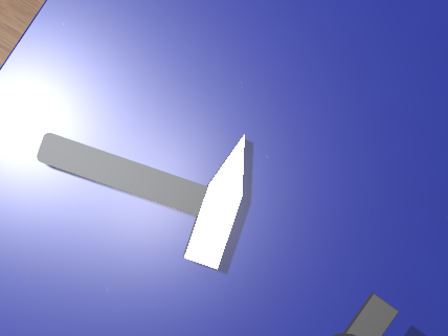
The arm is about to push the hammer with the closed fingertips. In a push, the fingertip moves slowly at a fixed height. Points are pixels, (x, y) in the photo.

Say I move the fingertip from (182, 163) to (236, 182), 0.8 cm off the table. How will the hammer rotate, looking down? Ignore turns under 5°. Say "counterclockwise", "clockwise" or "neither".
clockwise
